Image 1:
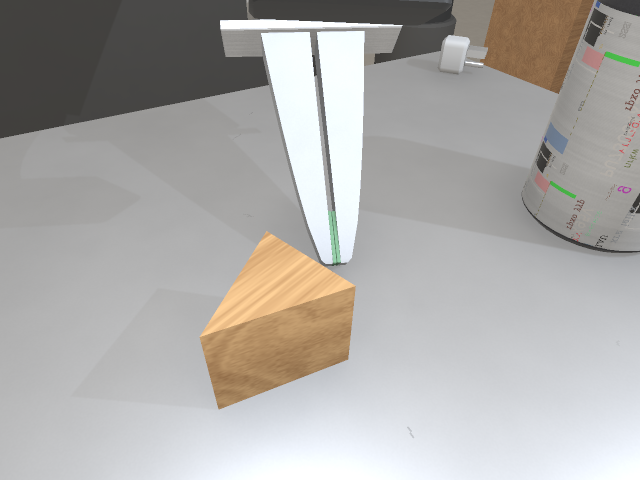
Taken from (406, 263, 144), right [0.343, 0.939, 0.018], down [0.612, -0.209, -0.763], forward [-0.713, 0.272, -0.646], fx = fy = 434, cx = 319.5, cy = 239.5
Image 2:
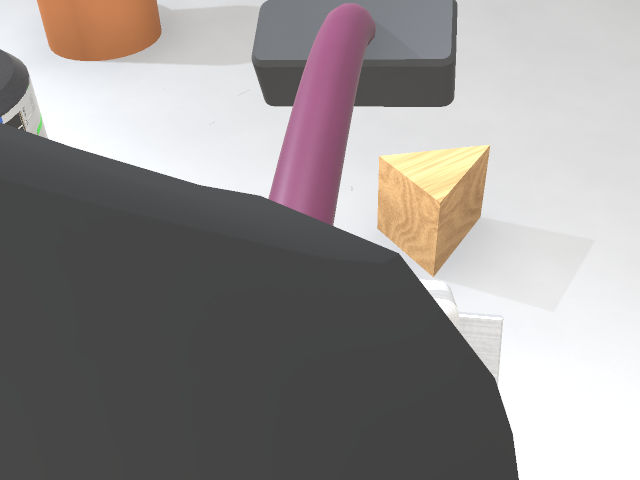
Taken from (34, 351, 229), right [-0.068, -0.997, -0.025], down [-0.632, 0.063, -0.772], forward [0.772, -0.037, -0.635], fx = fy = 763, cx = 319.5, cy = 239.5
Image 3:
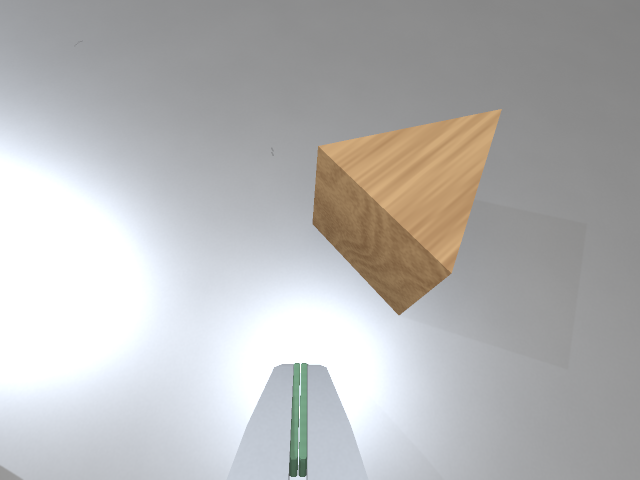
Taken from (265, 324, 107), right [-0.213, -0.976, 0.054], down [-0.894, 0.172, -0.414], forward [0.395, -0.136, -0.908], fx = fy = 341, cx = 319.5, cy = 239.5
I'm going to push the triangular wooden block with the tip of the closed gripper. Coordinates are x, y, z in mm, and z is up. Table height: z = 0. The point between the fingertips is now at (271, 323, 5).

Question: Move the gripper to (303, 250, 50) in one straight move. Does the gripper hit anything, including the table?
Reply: Yes.

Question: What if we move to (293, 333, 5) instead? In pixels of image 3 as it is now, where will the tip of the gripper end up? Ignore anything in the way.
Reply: (253, 304)

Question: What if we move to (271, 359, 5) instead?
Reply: (167, 401)
